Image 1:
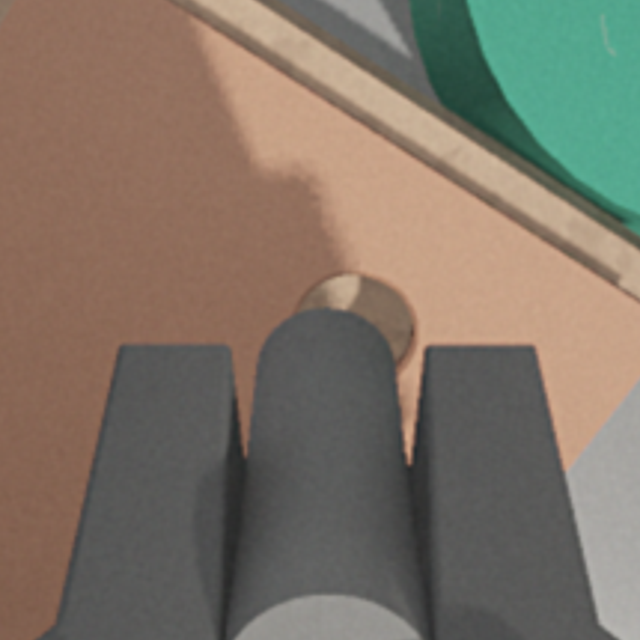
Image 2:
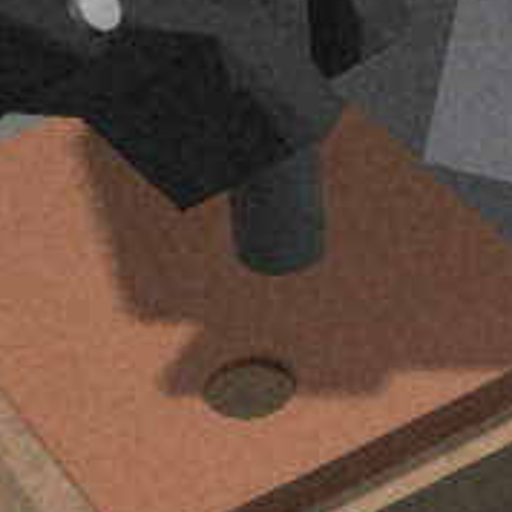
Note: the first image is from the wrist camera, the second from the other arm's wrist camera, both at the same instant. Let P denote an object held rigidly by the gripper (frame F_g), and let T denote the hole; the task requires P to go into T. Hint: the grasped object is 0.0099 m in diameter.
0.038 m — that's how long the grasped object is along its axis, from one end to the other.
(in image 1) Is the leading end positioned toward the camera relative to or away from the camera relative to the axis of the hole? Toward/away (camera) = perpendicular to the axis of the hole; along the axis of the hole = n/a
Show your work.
Image 1: leading end at (326, 373), hole at (353, 333)
Image 2: leading end at (280, 244), hole at (249, 384)
Let g be the gap along the axis, d the offset away from image 1's camera, and s the offset to the right in image 1
s ≈ -2.2 mm
In image 1 it looks 2.7 mm out along the axis: 0.35 g + 0.94 d + 0.02 s = 2.7
In image 2 it looks 14.3 mm out along the axis: 0.72 g + 0.34 d - 0.6 s = 14.3
Solving: g = 20.2 mm, d = -4.6 mm
Final answer: toward
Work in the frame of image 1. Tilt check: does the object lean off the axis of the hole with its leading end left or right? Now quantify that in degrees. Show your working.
Leading end at (326, 373)
30 mm back along its center line: (327, 593)
If it were straight, that would be at (325, 594)
The difference has a component of 2.1 px right
At about 19.51 px/mm, that's 2.1 / 19.51 = 0.1 mm
Its tail end leans asin(0.1 / 30) = 0° that way
Final answer: 0 deg
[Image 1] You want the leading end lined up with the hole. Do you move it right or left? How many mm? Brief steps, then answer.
Leading end at (326, 373), hole at (353, 333)
Gap along the axis ≈ 20.1 mm
Pushed straight in, it lands at (326, 282)
Its miss has a component of 26.4 px left
Scale that way ≈ 11.89 px/mm
Offset = 26.4 / 11.89 = 2.2 mm
Final answer: 2.2 mm right
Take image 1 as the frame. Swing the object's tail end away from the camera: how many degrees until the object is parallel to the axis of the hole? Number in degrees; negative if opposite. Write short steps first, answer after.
If it were straight, the object would be seen about 22° from end-on
It's seen about 22° from end-on
Its tail end leans 22 - 22 = 0°
Final answer: 0
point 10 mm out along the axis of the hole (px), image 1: (356, 378)
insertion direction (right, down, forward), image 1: [0.00, -0.38, 0.93]
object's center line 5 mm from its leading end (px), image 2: (277, 208)
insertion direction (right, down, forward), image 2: [0.09, 0.78, 0.61]
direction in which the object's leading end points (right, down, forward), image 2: [0.09, 0.78, 0.62]
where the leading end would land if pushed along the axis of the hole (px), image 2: (294, 380)
